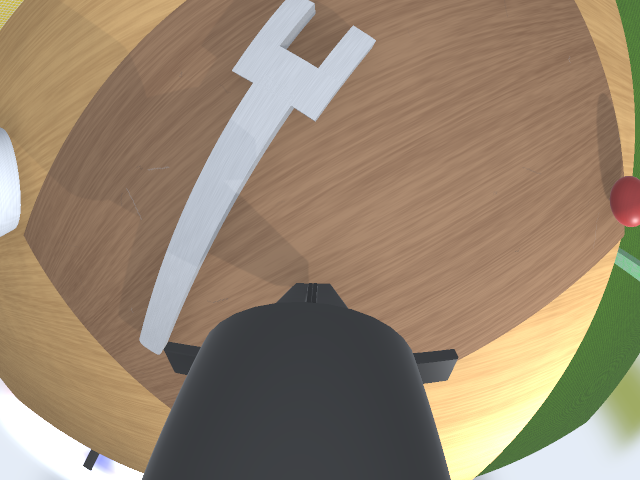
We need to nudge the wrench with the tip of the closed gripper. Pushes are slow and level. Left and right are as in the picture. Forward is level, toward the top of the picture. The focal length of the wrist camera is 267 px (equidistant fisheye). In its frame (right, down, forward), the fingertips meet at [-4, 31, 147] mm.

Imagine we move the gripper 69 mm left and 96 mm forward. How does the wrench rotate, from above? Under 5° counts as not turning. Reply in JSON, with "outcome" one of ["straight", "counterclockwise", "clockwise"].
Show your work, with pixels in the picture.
The push goes from [313, 294] to [174, 122].
In the picture, it goes mostly up.
The center of mass is at [208, 206].
The push's line passes right of the center of mass.
Pushing up, right of the center of mass, turns it counterclockwise.
Answer: {"outcome": "counterclockwise"}

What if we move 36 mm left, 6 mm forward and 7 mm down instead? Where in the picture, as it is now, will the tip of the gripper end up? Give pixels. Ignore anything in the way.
[252, 277]

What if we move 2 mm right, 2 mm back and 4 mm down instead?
[316, 293]

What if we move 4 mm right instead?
[319, 294]
